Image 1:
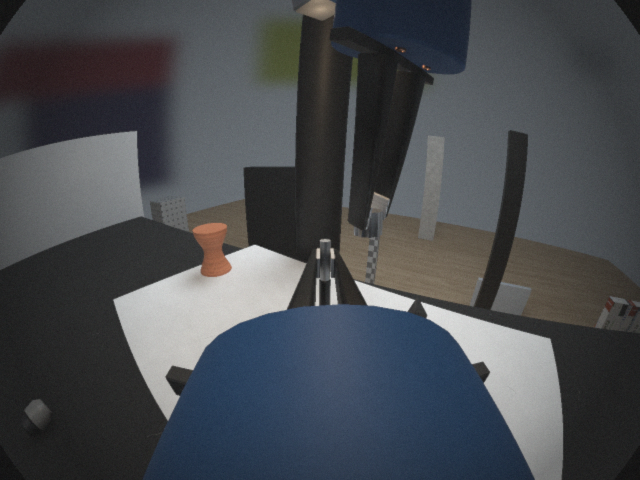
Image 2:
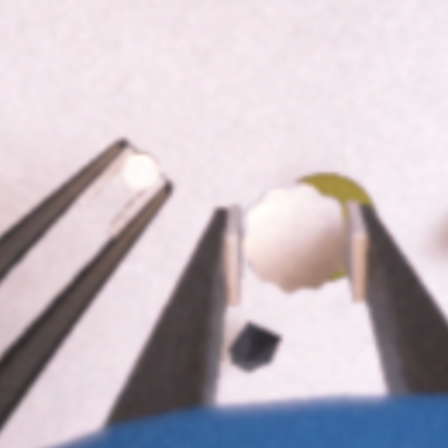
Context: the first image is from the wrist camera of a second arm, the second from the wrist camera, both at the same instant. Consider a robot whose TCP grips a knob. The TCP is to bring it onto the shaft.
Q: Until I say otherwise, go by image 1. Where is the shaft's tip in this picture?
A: [325, 240]
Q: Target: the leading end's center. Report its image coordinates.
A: [367, 233]
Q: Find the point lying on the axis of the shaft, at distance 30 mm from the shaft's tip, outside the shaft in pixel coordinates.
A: [325, 190]
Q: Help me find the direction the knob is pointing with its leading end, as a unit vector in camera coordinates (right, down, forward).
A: [0.04, 0.96, 0.29]
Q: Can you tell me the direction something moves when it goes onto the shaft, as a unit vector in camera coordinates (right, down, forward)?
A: [0.00, 0.97, 0.26]
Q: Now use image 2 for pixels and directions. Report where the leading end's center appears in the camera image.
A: [286, 231]
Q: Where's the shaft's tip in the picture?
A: [140, 171]
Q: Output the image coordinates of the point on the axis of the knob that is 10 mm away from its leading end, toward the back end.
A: [293, 237]
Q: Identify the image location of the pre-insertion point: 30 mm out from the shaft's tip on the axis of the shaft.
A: [140, 175]
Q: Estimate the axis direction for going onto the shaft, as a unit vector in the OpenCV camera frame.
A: [-0.16, -0.02, 0.99]
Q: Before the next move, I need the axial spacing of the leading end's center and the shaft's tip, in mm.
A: 1.6
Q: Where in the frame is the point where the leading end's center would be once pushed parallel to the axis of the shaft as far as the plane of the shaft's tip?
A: [284, 231]
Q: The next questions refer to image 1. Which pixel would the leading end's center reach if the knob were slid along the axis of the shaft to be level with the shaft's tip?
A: [367, 236]
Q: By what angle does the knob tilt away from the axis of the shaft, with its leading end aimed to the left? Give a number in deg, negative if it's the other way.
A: -1.7
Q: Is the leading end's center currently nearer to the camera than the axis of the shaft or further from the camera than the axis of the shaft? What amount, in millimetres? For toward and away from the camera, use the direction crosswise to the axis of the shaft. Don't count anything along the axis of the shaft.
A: 14.1 mm further
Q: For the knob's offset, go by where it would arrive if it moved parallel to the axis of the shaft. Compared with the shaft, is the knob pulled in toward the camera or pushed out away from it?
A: Pushed out
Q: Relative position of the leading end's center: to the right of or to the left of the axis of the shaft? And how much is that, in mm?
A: 26.6 mm right
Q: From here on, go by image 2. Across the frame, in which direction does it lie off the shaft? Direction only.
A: right
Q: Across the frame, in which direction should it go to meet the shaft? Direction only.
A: left
